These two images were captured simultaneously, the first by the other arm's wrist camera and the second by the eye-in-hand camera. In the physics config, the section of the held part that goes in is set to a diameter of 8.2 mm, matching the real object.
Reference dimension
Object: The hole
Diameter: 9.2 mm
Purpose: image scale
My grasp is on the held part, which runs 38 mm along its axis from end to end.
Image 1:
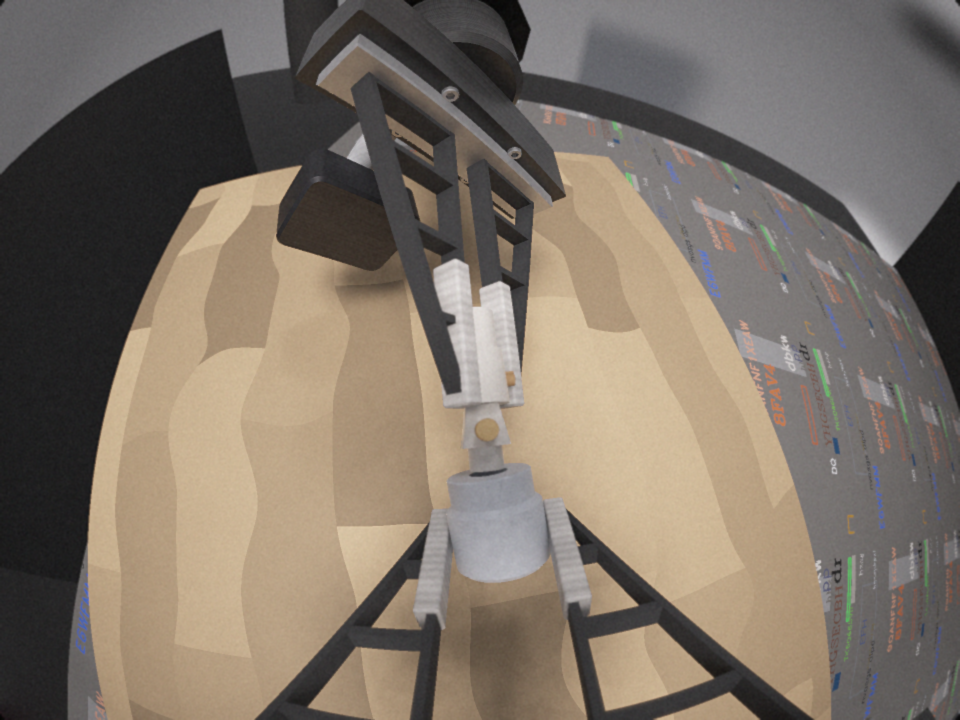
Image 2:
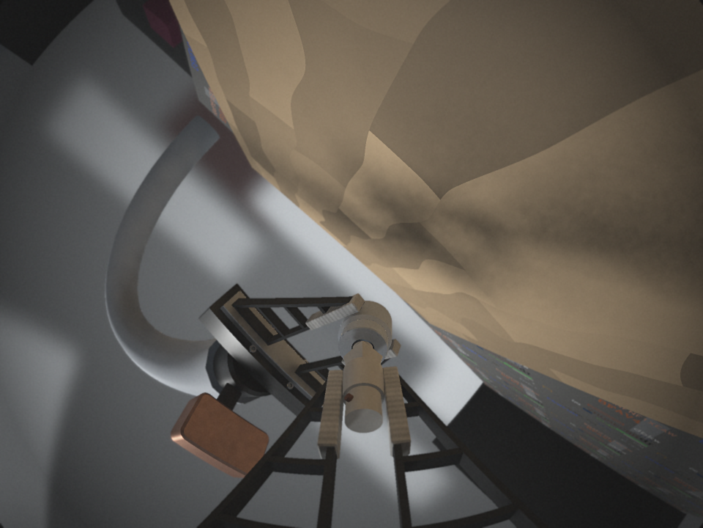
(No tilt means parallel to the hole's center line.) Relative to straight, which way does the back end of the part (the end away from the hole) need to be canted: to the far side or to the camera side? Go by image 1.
Camera side

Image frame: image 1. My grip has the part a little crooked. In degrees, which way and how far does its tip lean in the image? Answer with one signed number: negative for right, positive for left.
4°

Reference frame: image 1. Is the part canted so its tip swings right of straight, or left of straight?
Left
